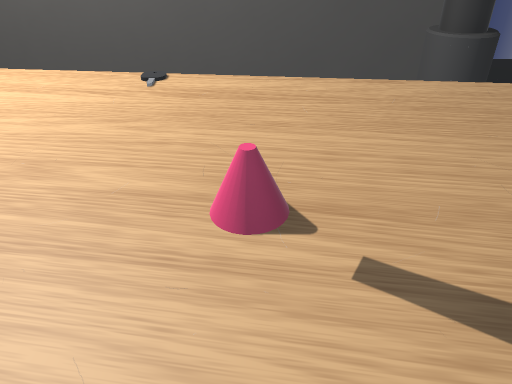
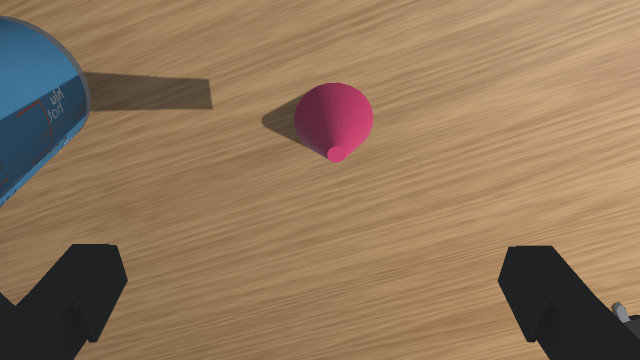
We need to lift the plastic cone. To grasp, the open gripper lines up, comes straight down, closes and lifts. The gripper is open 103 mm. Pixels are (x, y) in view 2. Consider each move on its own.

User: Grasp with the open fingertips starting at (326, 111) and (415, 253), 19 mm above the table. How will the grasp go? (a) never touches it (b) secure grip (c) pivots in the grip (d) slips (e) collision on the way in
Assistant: b

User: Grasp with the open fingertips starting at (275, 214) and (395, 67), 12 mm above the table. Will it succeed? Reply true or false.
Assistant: true

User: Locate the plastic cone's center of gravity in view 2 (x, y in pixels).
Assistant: (334, 130)

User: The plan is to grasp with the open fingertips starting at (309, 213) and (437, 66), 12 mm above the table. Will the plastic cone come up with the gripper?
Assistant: No.

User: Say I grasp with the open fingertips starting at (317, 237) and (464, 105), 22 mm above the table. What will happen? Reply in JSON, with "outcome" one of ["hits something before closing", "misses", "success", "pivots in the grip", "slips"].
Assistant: {"outcome": "misses"}

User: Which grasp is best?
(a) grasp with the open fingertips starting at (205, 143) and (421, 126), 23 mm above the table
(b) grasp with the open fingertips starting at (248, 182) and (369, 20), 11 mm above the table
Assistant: (a)

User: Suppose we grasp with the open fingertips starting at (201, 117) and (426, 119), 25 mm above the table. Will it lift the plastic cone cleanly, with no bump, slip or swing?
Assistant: No.

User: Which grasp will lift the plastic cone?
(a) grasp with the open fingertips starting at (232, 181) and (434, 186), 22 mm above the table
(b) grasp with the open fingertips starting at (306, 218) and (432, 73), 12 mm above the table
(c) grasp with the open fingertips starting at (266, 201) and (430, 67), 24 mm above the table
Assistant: (c)
